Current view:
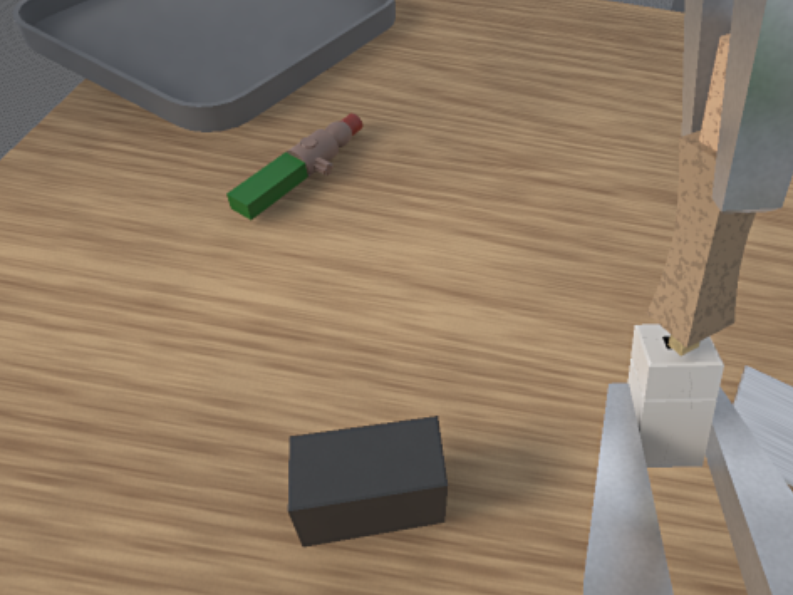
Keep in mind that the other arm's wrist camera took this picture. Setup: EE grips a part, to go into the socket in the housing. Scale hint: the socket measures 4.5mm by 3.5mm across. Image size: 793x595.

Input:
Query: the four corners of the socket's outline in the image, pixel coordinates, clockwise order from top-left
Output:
x=661, y=336, x=688, y=335, x=694, y=348, x=667, y=349
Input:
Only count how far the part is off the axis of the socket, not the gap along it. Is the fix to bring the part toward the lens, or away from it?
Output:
Away from the lens, 2.8 mm.
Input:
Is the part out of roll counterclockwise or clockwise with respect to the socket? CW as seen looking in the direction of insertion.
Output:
Counterclockwise
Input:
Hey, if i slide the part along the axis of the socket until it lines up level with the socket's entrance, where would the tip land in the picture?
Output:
x=682, y=354
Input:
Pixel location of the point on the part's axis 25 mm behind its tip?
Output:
x=714, y=219
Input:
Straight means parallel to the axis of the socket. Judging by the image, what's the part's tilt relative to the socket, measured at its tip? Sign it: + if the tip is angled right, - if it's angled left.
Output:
-3°
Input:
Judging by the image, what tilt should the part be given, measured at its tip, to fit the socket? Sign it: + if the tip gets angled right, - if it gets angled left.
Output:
3°
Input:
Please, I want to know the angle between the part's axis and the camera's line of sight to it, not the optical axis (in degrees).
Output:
46 degrees
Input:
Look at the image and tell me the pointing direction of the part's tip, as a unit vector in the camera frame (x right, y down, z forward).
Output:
[-0.01, 0.80, 0.60]
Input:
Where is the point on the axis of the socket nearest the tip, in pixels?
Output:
x=679, y=335
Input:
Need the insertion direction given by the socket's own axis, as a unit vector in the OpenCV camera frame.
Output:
[0.00, 0.87, 0.49]
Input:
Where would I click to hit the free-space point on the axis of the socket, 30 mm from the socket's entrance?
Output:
x=705, y=176
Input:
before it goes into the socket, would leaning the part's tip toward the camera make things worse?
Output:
no
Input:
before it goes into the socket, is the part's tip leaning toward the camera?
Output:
no
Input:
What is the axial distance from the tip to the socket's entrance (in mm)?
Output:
1.6 mm
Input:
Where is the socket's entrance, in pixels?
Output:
x=677, y=342
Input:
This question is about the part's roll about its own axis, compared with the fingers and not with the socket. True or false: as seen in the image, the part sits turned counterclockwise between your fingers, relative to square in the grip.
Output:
True
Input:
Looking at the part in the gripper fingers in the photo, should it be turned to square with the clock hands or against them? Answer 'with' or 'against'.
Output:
with
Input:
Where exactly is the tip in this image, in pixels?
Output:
x=683, y=346
